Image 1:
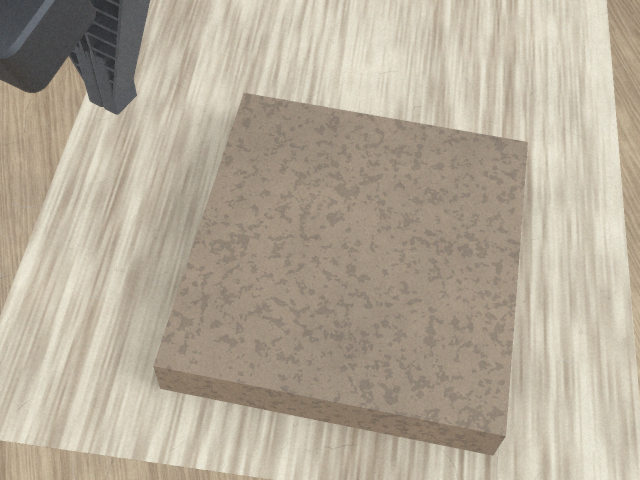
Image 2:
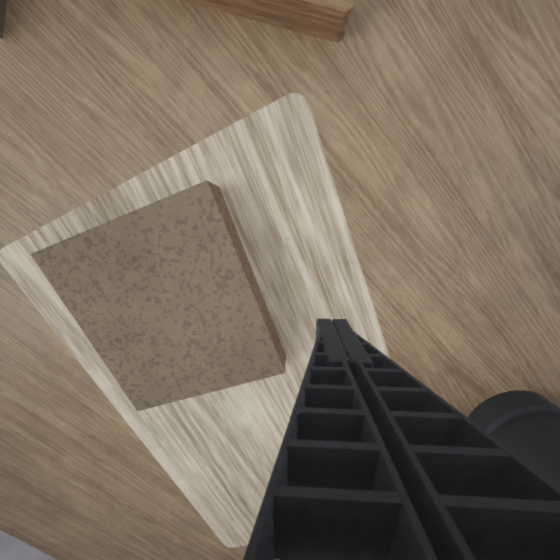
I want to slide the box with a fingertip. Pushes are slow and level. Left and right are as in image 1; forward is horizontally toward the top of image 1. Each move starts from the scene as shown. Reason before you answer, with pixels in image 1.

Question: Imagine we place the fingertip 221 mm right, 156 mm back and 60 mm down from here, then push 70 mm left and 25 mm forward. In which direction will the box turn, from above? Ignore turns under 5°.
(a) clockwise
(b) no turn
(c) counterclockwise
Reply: Center of mass: (356, 256)
Path: (581, 460) to (423, 404)
Looking along the push, its line passes 64 mm left of the center of mass.
Pushing on the left turns it clockwise.
Answer: a

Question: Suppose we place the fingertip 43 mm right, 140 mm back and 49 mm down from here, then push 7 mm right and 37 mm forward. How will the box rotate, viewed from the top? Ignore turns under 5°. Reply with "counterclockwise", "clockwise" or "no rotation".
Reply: Center of mass: (356, 256)
Path: (188, 411) to (210, 336)
Looking along the push, its line passes 60 mm left of the center of mass.
Pushing on the left turns it clockwise.
Answer: clockwise
